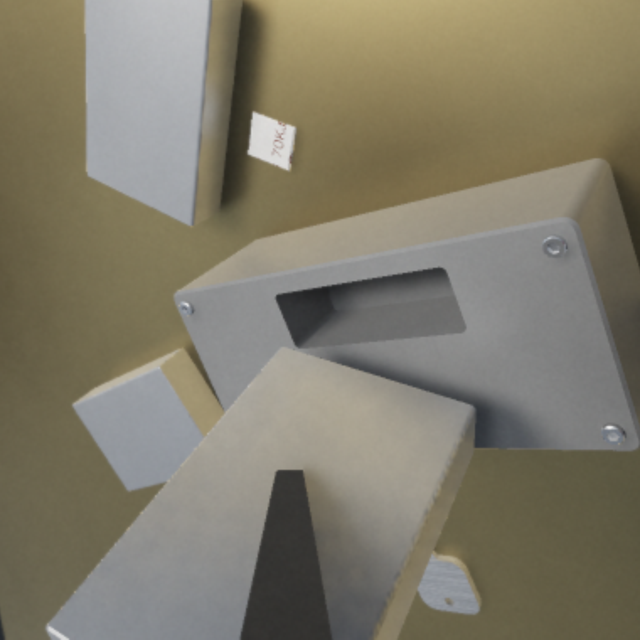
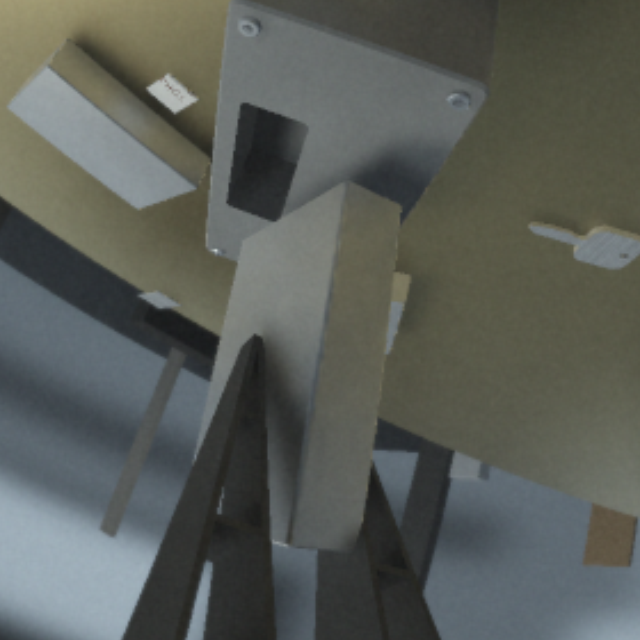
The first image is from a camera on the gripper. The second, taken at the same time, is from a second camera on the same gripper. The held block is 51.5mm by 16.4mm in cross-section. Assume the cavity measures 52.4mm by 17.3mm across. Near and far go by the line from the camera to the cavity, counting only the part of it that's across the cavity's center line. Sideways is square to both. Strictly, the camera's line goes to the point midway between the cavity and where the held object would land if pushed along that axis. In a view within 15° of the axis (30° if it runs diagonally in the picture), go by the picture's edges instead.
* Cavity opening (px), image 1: [363, 312]
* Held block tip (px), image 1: [372, 397]
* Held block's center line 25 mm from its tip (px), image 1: [324, 474]
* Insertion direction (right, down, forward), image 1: [0.50, -0.37, 0.78]
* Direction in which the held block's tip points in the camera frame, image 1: [0.48, -0.49, 0.73]
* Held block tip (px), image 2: [314, 225]
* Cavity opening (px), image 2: [262, 170]
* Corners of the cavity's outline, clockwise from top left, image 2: [240, 100], [309, 125], [278, 224], [226, 204]
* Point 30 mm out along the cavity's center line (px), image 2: [223, 266]
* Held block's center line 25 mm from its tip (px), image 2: [298, 316]
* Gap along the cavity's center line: 11.2 mm
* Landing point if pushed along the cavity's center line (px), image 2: [325, 190]
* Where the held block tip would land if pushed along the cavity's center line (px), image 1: [391, 372]
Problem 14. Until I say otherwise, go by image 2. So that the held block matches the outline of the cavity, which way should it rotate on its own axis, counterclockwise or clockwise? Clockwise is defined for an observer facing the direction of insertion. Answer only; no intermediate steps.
Counterclockwise
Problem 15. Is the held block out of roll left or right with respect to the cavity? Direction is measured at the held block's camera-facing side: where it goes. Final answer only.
Right
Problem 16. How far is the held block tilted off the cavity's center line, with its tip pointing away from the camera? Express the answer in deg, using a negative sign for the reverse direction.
-2
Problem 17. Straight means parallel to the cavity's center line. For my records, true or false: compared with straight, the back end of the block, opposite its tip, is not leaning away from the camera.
False
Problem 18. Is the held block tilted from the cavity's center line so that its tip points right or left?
Left
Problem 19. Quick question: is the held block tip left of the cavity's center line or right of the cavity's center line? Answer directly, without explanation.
Right
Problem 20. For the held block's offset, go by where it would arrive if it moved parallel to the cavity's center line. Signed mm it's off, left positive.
-17.9 mm
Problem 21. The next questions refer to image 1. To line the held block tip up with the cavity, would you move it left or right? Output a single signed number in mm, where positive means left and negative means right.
15.4
